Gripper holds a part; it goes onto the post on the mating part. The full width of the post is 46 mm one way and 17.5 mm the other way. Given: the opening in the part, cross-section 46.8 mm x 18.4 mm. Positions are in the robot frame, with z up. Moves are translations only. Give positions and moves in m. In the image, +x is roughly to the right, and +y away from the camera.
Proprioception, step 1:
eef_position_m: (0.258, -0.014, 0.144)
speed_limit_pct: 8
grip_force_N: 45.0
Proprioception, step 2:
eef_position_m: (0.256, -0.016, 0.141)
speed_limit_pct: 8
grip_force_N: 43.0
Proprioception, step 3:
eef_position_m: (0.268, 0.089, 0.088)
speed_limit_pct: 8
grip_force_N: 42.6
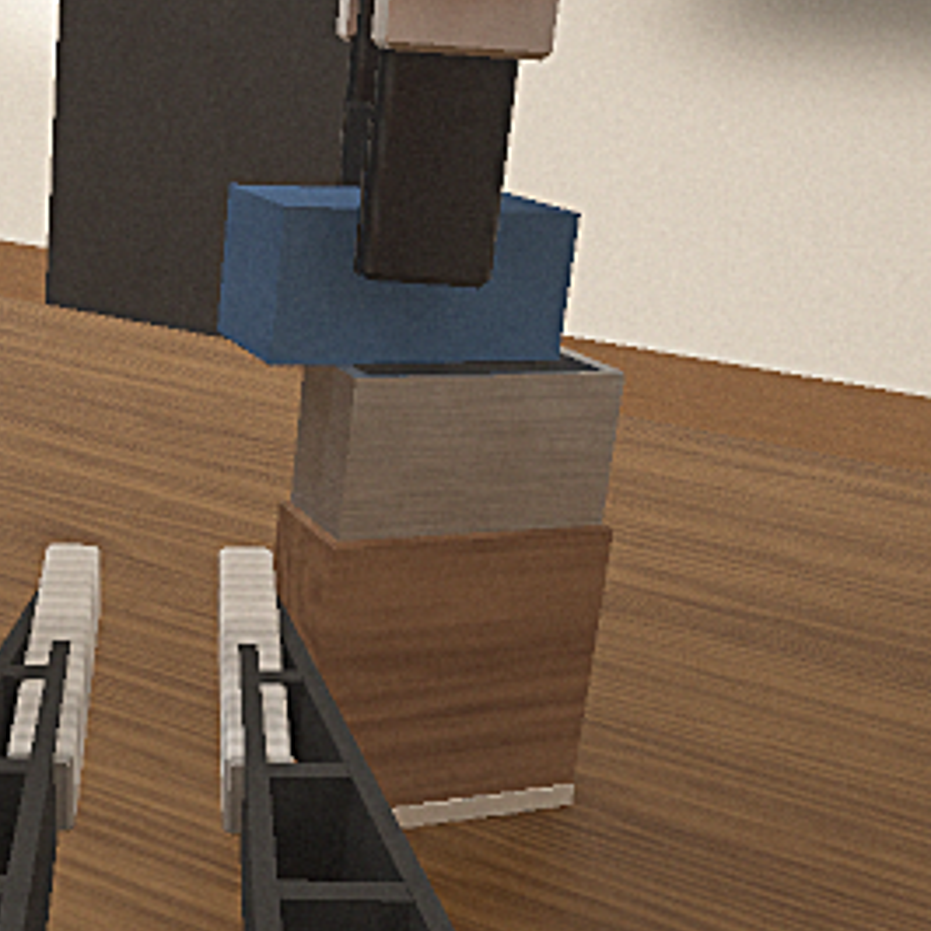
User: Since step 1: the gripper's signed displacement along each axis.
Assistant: (0.010, 0.103, -0.056)
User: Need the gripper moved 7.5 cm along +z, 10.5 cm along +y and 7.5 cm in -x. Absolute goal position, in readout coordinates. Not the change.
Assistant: (0.193, 0.194, 0.163)
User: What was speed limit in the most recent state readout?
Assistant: 8%
